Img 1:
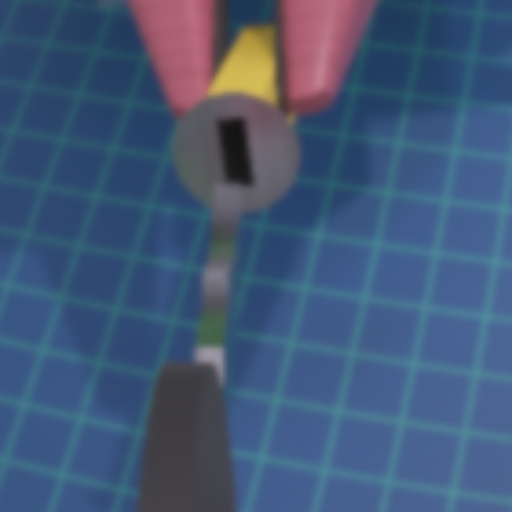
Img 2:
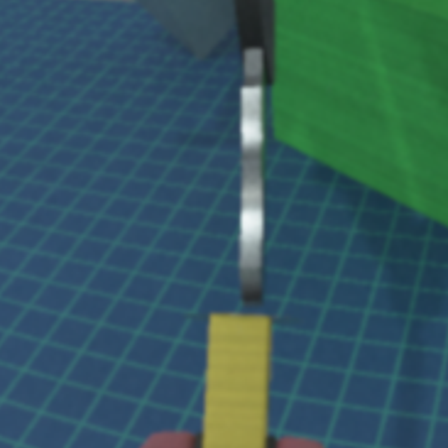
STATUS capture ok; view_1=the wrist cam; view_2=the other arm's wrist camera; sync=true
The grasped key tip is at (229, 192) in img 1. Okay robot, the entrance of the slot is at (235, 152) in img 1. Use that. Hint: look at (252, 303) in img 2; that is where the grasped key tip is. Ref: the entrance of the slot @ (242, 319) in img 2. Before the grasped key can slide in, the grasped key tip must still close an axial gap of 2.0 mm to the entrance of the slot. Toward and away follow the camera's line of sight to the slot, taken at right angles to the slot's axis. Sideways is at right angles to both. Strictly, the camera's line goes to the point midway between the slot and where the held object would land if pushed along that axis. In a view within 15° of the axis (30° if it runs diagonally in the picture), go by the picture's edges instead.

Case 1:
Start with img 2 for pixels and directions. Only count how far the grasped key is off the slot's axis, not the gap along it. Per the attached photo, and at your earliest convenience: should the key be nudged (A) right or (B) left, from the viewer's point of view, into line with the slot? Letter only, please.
B

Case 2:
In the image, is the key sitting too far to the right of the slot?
Yes

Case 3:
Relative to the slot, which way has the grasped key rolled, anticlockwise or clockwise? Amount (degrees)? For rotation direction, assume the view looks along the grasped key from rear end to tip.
4° clockwise

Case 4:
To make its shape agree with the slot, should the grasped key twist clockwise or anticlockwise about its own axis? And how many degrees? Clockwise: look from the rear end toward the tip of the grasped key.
4° anticlockwise

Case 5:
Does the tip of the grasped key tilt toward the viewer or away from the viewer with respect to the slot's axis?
Toward

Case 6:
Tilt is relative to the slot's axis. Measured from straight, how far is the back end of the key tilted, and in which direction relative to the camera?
15°, away from the camera

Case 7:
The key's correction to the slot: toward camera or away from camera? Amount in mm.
Toward camera, 3.2 mm.

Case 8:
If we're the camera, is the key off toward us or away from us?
away from us
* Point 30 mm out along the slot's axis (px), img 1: (183, 279)
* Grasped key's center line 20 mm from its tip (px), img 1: (217, 327)
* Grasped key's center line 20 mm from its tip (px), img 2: (254, 144)
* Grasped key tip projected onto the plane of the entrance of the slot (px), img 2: (252, 322)
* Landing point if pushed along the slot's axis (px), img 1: (232, 185)
